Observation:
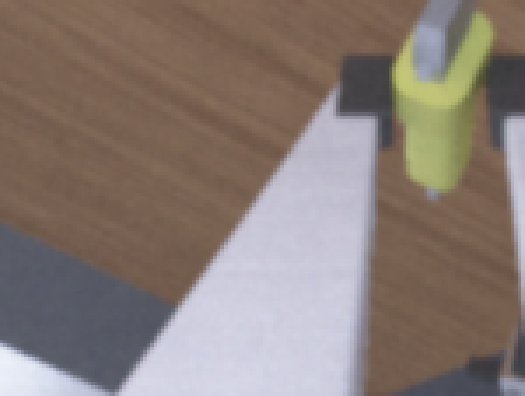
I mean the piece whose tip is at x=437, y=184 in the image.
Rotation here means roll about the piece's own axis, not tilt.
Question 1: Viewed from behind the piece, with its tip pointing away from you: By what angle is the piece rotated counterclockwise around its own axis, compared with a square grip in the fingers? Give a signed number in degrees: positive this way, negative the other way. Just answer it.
-24
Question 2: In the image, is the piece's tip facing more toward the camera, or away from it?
away
